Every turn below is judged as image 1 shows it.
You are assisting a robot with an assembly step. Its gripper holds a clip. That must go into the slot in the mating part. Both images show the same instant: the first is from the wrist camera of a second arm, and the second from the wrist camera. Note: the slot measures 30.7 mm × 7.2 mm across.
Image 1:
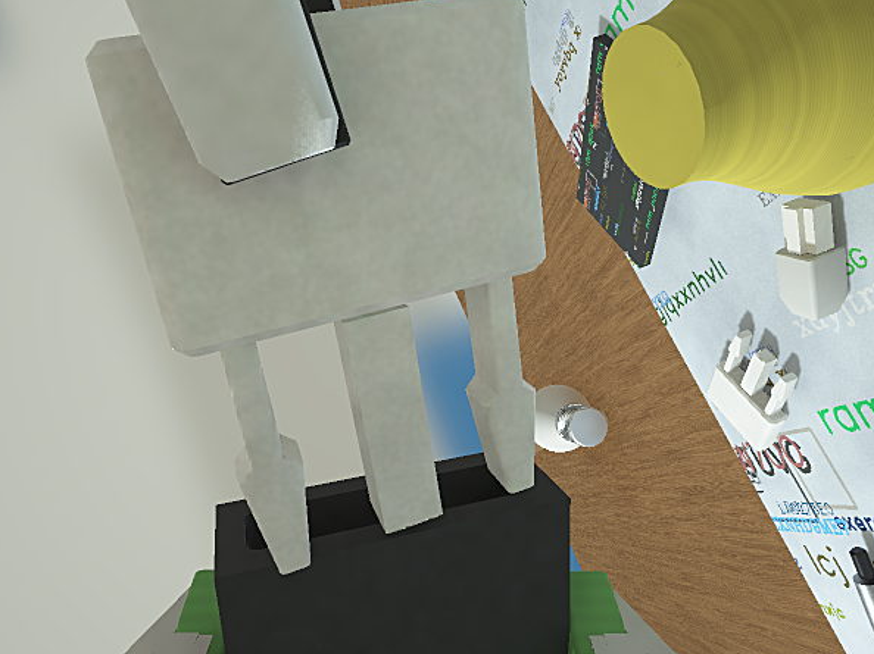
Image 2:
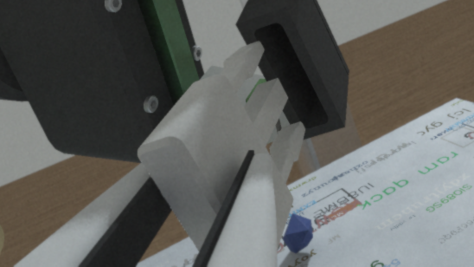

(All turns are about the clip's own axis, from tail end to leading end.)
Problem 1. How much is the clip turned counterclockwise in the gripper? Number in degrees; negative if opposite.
23
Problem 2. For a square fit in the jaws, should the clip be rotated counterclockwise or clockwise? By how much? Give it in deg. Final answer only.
23° clockwise
